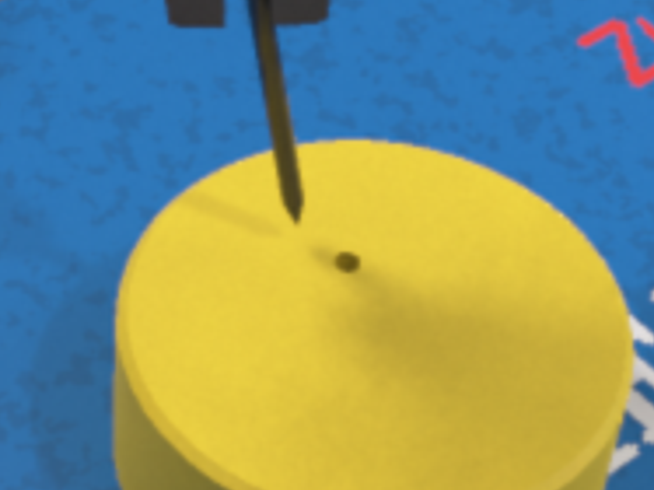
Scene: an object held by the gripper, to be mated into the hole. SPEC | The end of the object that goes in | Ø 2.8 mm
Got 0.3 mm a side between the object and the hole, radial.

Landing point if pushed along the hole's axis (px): (295, 242)
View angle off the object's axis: 44°
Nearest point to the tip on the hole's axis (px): (349, 244)
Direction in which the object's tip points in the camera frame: [0.14, 0.71, 0.69]

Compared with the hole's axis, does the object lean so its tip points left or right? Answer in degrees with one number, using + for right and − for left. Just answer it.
+11
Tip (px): (297, 224)
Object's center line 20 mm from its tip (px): (276, 102)
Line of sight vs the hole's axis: 43°
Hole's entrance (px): (347, 262)

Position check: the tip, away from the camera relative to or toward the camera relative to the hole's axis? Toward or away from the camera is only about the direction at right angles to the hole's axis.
Away

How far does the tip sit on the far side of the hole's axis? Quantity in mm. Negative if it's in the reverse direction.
+2.1
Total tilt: 11°
